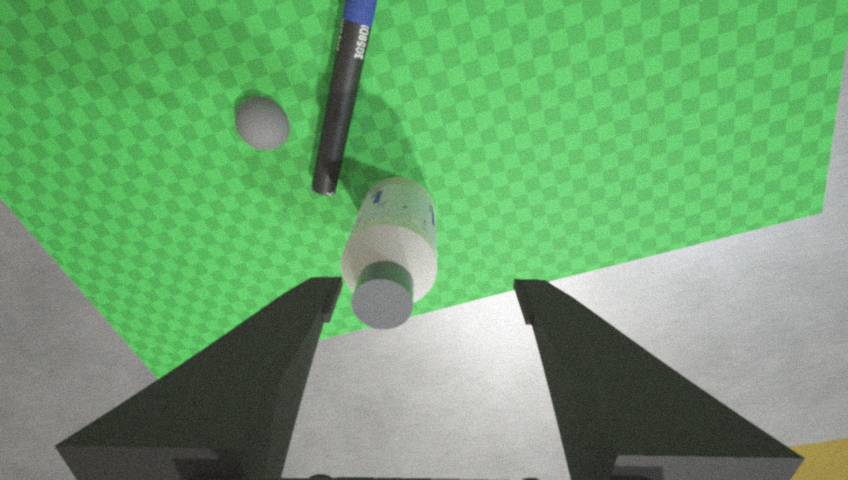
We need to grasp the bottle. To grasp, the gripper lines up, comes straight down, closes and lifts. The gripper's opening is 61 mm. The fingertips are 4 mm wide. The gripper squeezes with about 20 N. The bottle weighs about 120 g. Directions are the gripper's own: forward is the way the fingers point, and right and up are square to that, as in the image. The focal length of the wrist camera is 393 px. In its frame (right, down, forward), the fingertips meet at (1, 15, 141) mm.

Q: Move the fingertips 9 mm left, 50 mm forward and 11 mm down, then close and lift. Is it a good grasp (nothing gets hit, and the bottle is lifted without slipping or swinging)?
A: No.

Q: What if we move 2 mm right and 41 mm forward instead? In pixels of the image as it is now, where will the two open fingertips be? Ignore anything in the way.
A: (365, 230) and (500, 231)

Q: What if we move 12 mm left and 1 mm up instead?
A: (308, 278) and (478, 280)

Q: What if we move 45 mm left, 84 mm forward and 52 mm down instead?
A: (305, 276) and (404, 277)

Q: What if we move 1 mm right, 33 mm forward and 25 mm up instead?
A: (356, 184) and (507, 185)

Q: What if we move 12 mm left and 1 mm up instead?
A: (308, 277) and (478, 279)

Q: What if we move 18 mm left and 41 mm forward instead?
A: (321, 229) and (456, 231)

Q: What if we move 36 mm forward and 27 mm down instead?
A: (363, 286) and (492, 288)

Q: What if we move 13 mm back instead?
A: (335, 302) and (520, 304)
